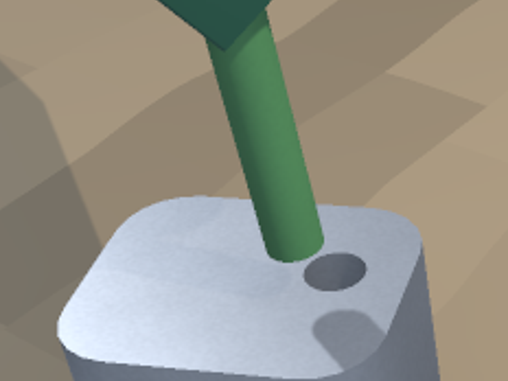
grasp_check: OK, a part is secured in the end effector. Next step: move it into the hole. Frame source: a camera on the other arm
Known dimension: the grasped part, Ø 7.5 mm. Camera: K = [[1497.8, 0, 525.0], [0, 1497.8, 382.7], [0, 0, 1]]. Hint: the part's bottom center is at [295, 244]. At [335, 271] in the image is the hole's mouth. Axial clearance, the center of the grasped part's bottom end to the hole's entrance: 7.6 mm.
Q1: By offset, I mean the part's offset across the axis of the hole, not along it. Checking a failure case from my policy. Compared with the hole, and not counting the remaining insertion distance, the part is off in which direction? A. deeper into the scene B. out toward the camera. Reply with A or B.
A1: B
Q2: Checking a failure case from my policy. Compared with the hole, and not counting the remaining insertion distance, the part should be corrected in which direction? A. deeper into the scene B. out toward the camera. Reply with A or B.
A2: A
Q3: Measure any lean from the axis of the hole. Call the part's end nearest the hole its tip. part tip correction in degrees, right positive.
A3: -3
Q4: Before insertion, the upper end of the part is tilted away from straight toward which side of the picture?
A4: Left
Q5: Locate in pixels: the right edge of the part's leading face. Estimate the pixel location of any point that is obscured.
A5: [324, 237]
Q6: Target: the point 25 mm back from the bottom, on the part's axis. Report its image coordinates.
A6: [249, 73]
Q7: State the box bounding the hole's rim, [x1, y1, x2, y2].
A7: [303, 252, 366, 291]
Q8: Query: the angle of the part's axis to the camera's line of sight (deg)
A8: 54°
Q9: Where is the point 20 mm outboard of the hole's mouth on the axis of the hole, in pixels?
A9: [311, 143]
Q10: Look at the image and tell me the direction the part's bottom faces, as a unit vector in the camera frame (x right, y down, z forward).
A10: [0.11, 0.73, 0.68]
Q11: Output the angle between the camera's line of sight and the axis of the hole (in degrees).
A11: 53°
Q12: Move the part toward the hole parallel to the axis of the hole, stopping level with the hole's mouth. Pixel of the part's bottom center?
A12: [304, 290]
